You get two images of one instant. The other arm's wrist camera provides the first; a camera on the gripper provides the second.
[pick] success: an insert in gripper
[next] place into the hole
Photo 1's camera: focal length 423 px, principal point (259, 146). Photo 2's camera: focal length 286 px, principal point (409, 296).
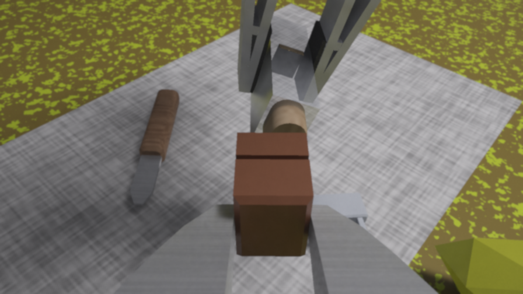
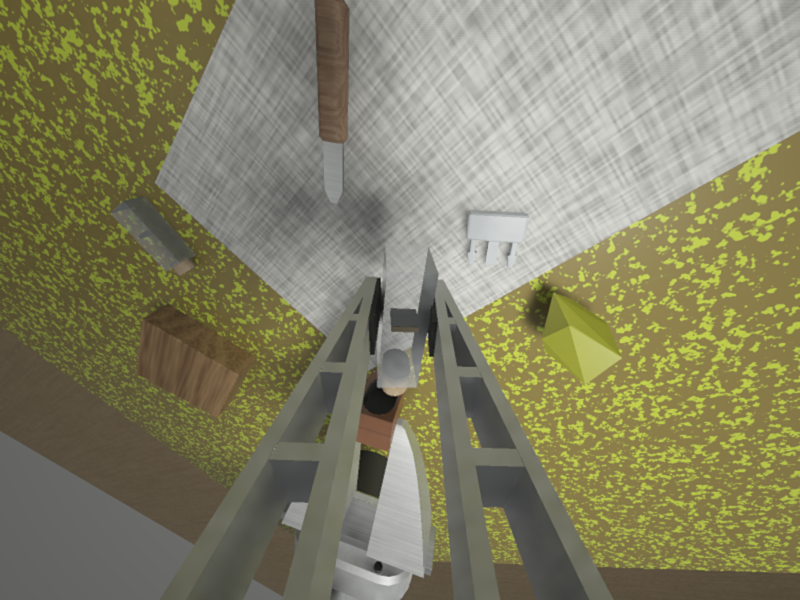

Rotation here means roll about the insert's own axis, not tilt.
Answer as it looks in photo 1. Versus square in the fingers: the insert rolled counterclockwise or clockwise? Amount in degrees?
clockwise, 6°

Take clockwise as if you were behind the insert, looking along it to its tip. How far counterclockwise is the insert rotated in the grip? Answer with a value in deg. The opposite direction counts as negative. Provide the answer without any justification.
6

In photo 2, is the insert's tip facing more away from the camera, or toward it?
away
